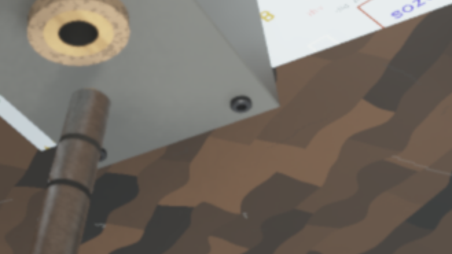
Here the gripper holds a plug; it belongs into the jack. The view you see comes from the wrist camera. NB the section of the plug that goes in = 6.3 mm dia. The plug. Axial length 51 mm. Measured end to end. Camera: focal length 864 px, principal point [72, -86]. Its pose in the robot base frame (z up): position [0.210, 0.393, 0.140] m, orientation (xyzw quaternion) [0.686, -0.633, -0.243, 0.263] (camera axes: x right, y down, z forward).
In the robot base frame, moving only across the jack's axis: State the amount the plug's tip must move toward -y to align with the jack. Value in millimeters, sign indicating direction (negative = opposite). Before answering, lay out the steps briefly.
Move to the right ≈ -2.1 mm, along [0.10, -1.00, 0.00]
Move further from the camera ≈ -1.3 mm, along [-1.00, -0.10, 0.00]
y: -2.1 × -1.0 + -1.3 × -0.1 = 2.2 mm
=> -2.2
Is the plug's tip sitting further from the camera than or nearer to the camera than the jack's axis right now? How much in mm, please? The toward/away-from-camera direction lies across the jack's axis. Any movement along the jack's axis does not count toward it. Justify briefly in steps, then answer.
Tip at [92, 96], jack at [78, 33]
Gap along the axis ≈ 11.6 mm
Pushed straight in, it lands at [91, 38]
Its miss has a component of 5.0 px further from the camera
Scale that way ≈ 3.96 px/mm
Offset = 5.0 / 3.96 = 1.3 mm
=> 1.3 mm further
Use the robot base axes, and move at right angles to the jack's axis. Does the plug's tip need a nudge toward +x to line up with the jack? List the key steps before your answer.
Move to the right ≈ -2.1 mm, along [0.10, -1.00, 0.00]
Move further from the camera ≈ -1.3 mm, along [-1.00, -0.10, 0.00]
x: -2.1 × 0.1 + -1.3 × -1.0 = 1.1 mm
=> Yes
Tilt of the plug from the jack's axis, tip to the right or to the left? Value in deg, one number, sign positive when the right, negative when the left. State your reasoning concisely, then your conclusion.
Tip at [92, 96]
20 mm back along its center line: [63, 213]
If it were straight, that would be at [94, 216]
The difference has a component of 31.4 px to the left
At about 7.28 px/mm, that's 31.4 / 7.28 = 4.3 mm
Its rear end leans asin(4.3 / 20) = 12° that way, so its tip points to the right
=> 12
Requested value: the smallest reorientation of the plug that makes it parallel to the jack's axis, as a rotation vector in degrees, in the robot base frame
[12, 1, 0]
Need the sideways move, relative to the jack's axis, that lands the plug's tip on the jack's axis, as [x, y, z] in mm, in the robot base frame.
[1.0, 2.2, 0.0]
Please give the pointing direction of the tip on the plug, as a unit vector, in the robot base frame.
[0.02, -0.22, -0.98]
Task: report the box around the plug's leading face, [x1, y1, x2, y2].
[78, 87, 106, 105]
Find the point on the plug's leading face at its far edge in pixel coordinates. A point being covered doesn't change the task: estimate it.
[92, 105]
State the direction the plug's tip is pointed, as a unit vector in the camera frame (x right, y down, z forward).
[0.22, -0.65, 0.73]
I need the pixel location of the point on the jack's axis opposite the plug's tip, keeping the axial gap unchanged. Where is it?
[78, 91]
